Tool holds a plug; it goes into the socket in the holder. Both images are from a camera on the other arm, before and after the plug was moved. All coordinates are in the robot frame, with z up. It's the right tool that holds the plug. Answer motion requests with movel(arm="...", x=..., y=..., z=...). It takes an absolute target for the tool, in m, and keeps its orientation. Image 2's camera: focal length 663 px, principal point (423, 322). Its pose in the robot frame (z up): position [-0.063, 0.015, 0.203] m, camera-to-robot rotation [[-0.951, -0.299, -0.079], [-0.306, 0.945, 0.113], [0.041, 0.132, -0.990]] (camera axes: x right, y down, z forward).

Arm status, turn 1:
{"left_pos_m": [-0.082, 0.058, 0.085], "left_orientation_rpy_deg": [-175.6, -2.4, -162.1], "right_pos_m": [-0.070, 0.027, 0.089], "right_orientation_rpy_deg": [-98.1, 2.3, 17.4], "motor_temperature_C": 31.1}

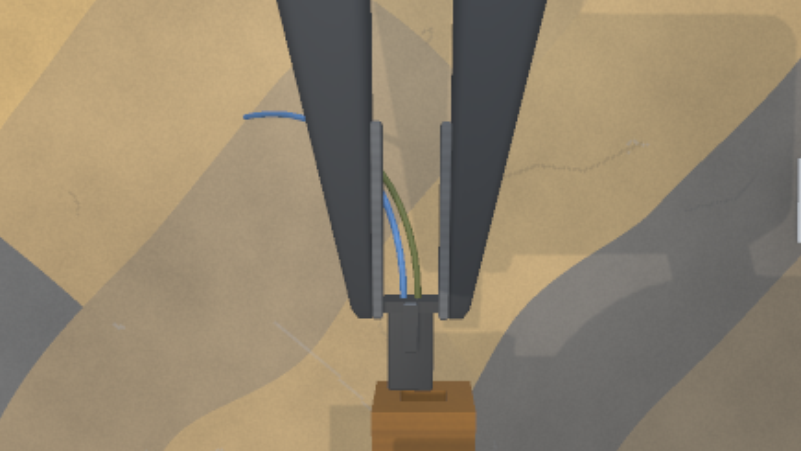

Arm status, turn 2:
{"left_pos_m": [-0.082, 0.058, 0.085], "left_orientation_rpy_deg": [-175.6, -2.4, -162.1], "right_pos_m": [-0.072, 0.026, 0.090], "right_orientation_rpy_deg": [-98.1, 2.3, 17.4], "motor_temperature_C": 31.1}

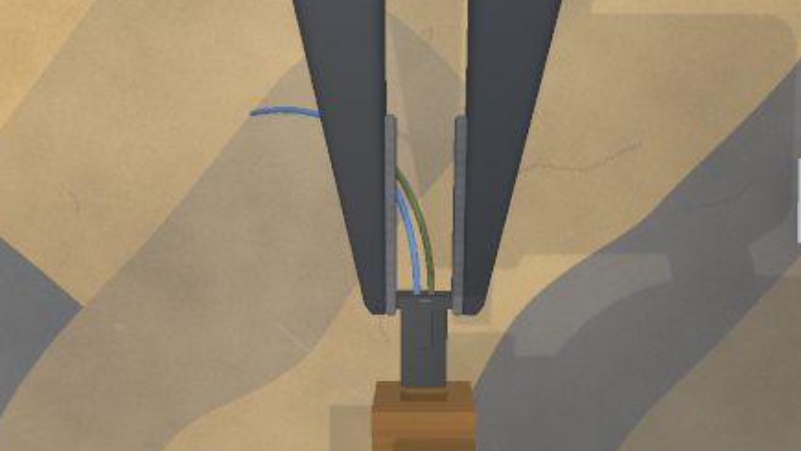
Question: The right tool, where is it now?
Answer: [-0.072, 0.026, 0.090]

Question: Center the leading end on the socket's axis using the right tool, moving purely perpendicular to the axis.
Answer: movel(arm="right", x=-0.072, y=0.026, z=0.090)
